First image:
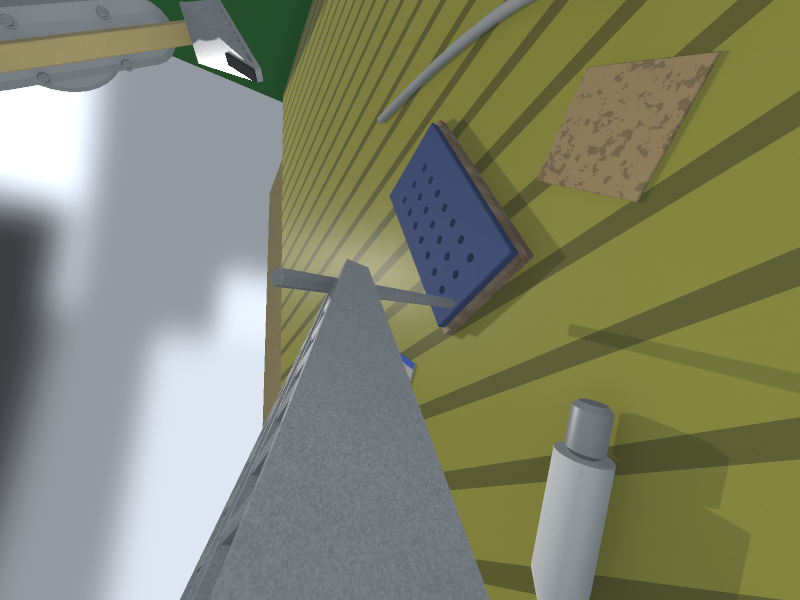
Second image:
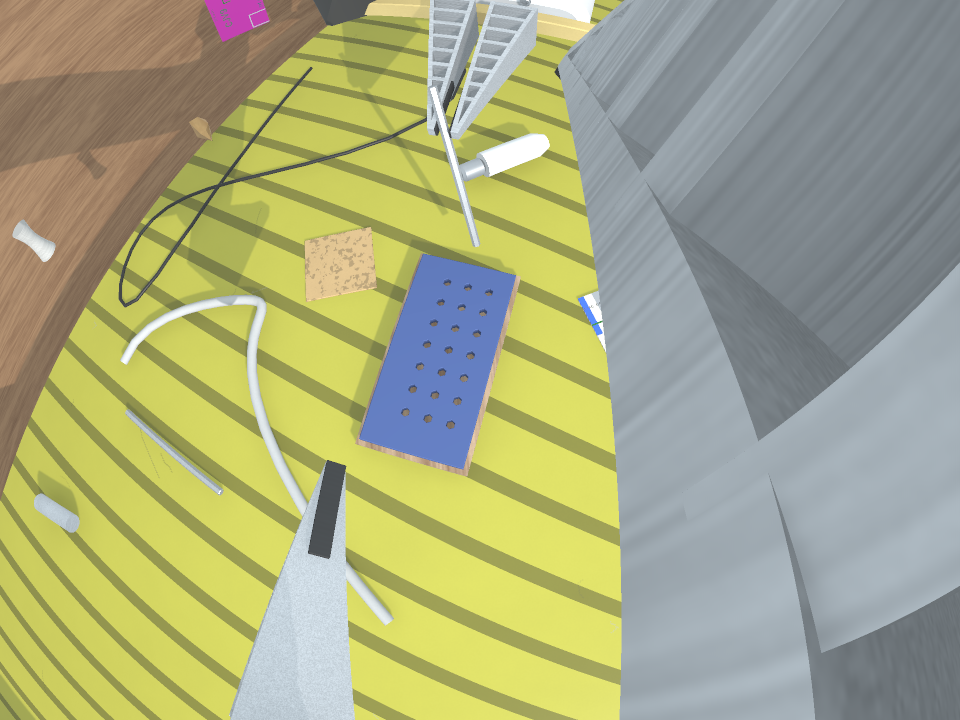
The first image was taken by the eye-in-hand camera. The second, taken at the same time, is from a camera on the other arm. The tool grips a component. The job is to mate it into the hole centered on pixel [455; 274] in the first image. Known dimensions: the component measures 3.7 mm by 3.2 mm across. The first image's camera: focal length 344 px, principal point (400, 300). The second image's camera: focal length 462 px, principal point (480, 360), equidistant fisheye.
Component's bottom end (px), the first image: (451, 303)
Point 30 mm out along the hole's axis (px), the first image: (393, 261)
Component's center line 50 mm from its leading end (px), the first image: (369, 291)
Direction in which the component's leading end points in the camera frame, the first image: [0.53, 0.07, 0.84]
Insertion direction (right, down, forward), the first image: [0.84, 0.13, 0.53]
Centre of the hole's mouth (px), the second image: (467, 287)
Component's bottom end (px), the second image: (476, 245)
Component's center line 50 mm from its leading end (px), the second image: (449, 148)
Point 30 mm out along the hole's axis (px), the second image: (467, 253)
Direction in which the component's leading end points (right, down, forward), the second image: [0.21, 0.63, 0.74]
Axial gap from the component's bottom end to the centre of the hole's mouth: 10.0 mm
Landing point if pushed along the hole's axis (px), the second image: (476, 256)
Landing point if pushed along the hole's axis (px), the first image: (471, 306)
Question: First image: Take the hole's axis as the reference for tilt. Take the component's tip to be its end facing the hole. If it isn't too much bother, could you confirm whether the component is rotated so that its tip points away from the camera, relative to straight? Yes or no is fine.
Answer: Yes
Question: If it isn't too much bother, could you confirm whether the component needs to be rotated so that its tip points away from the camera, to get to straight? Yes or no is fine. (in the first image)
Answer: No
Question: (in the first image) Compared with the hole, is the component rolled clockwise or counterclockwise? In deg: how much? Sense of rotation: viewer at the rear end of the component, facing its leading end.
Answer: Hard to tell from this view: probably between 25.0° clockwise and 7.0° counterclockwise. I'd look again from closer, or from another side.
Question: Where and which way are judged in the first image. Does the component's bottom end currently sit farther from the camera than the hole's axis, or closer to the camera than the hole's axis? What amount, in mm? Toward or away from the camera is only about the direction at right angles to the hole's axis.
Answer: Closer, 12.9 mm
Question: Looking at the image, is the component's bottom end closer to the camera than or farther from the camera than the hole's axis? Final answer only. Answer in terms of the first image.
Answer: Closer
